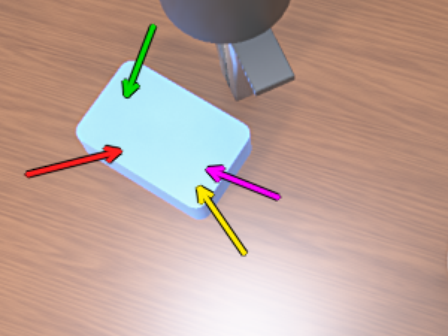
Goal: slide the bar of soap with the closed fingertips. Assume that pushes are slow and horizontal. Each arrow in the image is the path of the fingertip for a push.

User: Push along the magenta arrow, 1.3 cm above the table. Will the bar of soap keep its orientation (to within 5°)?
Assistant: Yes
